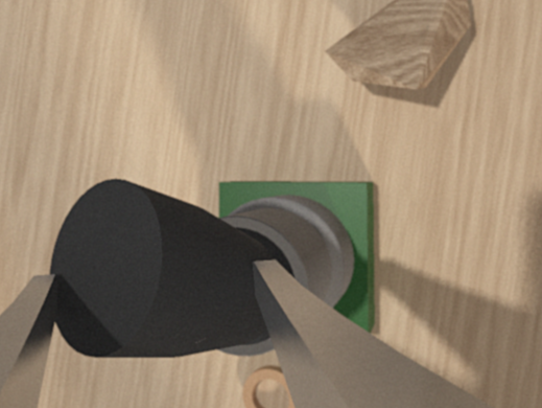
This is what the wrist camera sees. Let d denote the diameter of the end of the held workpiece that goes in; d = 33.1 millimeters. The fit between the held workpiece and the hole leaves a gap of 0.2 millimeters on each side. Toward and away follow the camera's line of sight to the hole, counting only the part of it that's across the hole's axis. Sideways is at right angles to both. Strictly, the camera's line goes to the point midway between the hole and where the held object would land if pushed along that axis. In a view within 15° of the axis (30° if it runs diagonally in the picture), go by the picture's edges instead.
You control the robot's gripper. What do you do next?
Swing the held workpiece's back end 24° toward the bottom of the picture and 15° nearer to the camera, pivoting on its leading end. Move the held workpiece 10.1 mm further from the camera. Then push it straight in.

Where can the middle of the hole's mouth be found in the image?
(237, 285)

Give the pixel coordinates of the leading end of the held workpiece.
(234, 289)

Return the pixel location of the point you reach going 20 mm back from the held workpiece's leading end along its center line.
(175, 278)

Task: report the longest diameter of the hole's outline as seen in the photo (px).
120 px

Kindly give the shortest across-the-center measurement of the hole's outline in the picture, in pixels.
110 px

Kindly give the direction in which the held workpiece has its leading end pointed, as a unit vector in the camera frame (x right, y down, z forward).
[0.74, 0.25, 0.63]

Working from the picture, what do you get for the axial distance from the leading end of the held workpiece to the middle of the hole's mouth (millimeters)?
32.9 mm

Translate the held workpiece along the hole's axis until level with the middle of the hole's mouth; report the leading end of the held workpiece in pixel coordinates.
(267, 270)

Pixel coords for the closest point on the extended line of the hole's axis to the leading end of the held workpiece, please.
(199, 307)
